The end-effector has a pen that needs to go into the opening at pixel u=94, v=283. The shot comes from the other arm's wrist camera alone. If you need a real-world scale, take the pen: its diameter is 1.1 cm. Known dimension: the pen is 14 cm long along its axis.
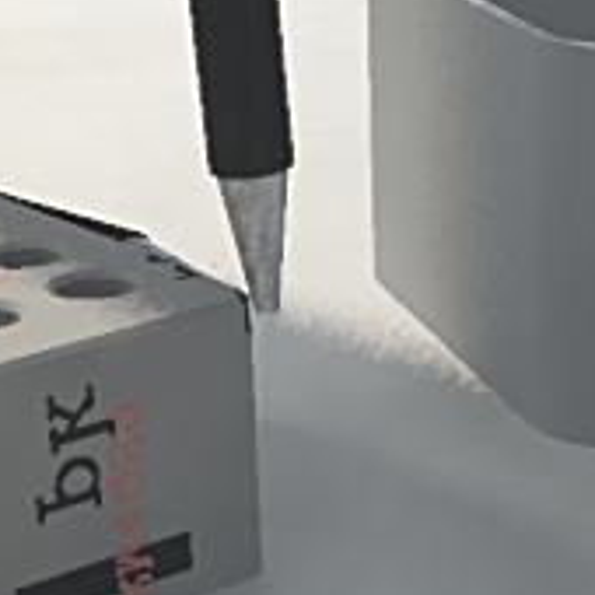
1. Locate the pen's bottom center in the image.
(271, 355)
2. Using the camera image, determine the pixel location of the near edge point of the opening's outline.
(94, 297)
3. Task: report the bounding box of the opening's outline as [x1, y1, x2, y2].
[52, 270, 136, 297]
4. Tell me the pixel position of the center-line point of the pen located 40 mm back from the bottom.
(239, 51)
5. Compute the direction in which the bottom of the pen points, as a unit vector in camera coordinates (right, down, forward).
[0.10, 0.88, 0.46]
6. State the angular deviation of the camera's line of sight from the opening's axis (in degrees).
72°
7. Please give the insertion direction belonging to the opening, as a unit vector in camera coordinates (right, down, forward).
[0.04, 0.90, 0.43]
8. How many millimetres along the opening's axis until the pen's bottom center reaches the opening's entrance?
0.2 mm
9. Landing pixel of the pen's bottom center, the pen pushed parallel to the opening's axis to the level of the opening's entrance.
(271, 356)
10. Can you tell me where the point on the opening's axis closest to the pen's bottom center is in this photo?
(94, 282)
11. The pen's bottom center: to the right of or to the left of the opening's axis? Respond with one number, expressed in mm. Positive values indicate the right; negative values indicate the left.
23.6
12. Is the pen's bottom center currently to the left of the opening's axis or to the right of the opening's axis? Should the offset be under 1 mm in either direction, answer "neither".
right
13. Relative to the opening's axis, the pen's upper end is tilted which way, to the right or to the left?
left
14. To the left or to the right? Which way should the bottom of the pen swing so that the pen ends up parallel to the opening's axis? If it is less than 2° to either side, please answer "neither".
left
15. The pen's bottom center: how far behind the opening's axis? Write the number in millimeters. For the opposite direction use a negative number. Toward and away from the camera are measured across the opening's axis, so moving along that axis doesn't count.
-35.0
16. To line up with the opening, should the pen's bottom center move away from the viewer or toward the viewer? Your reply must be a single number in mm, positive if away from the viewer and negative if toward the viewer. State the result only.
35.0
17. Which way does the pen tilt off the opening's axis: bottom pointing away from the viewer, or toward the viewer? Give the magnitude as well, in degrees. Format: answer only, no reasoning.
away, 2°
